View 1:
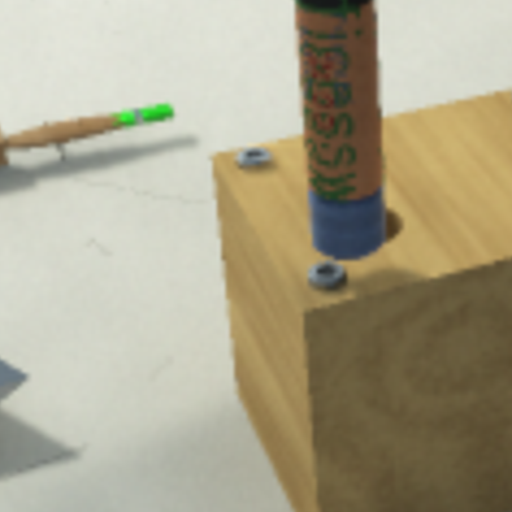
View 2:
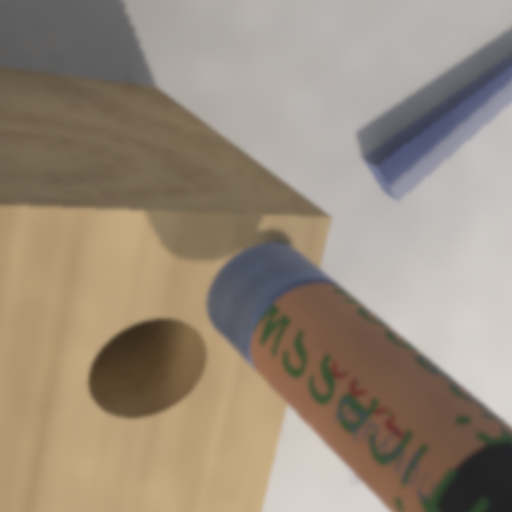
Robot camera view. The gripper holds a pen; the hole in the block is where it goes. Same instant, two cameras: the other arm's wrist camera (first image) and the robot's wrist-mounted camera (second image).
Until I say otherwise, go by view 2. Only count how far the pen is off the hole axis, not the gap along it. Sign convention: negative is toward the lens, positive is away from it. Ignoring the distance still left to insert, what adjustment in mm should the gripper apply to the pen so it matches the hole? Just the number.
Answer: 3.1

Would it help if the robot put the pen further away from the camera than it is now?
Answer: Yes

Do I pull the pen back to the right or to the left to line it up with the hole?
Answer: left

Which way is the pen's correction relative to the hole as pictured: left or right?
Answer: Left

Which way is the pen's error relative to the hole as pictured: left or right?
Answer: Right
